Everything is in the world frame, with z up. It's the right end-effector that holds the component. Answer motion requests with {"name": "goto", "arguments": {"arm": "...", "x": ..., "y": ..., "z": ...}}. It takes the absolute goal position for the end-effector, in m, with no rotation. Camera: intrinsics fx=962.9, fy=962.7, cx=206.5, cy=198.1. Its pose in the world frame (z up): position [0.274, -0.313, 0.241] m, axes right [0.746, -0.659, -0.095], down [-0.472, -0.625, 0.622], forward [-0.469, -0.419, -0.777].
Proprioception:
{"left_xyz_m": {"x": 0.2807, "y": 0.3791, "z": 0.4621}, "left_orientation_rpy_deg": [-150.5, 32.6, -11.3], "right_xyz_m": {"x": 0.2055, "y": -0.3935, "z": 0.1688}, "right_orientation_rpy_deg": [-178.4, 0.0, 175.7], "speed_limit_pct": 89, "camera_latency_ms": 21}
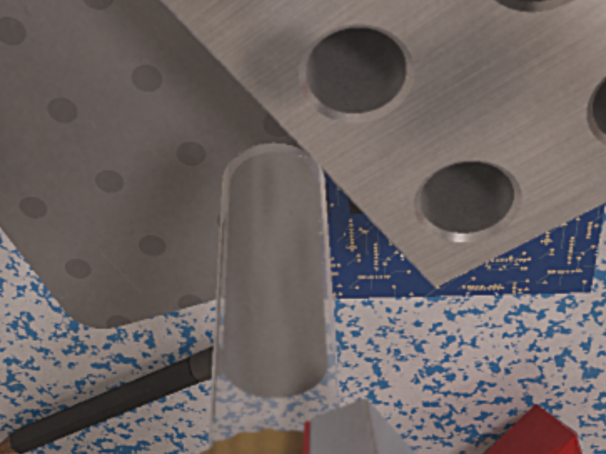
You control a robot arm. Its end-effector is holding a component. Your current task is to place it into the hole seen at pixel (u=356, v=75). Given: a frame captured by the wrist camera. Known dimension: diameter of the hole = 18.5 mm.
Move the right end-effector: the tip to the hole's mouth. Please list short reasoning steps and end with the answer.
Now at {"x": 0.2055, "y": -0.3935, "z": 0.1688}
Move by {"x": 0.0175, "y": -0.0012, "z": -0.0190}
x: 0.2055 + 0.0175 = 0.2230
y: -0.3935 - 0.0012 = -0.3947
z: 0.1688 - 0.0190 = 0.1498
So: {"name": "goto", "arguments": {"arm": "right", "x": 0.2230, "y": -0.3947, "z": 0.1498}}
